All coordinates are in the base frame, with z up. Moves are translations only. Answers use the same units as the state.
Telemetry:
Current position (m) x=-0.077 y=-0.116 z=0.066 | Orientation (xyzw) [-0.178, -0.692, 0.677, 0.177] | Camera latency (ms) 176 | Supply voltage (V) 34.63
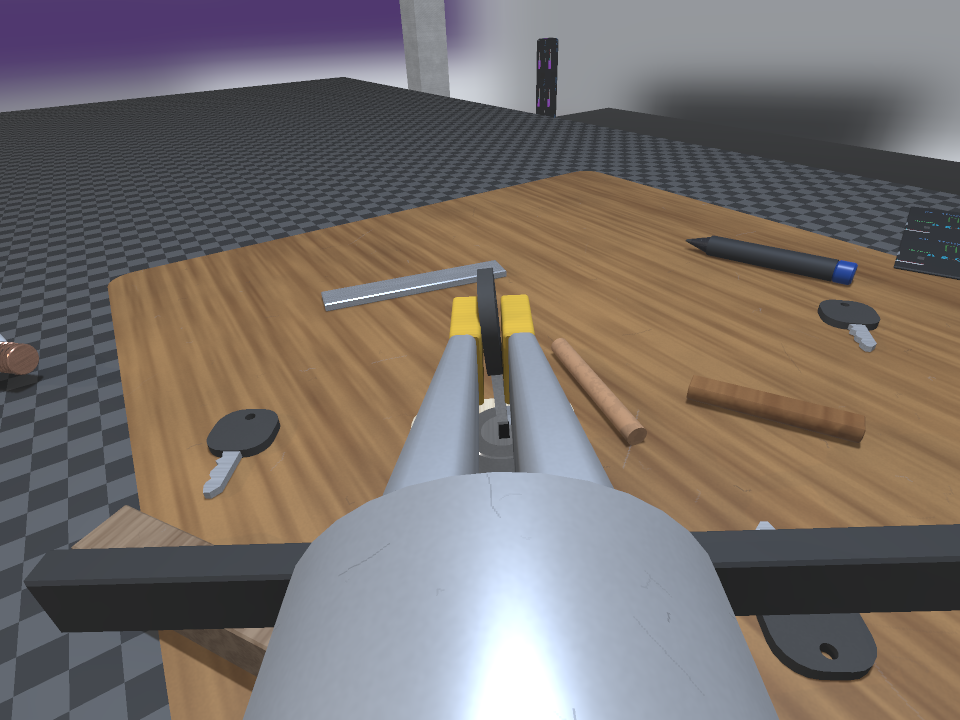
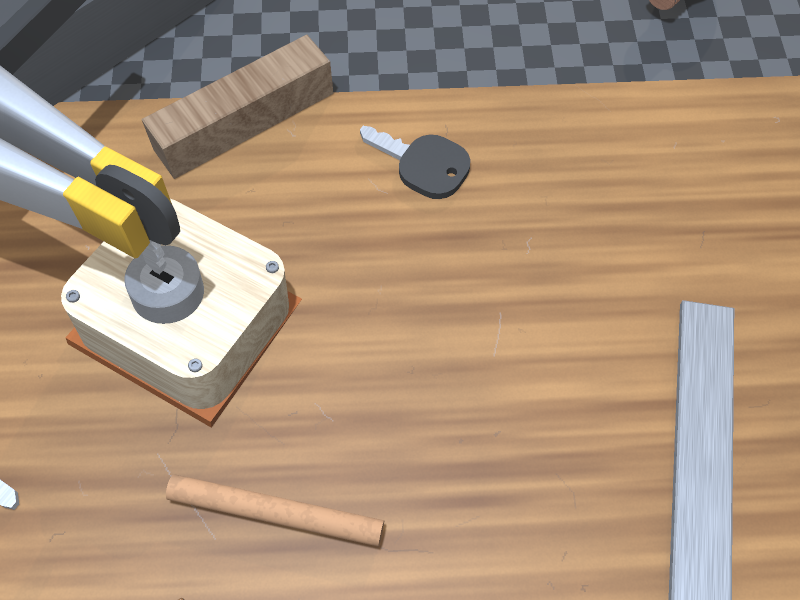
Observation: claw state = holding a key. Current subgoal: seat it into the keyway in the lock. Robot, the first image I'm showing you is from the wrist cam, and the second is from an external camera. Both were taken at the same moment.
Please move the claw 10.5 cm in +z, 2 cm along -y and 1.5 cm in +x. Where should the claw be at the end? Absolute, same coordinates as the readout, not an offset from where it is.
x=-0.062 y=-0.136 z=0.171
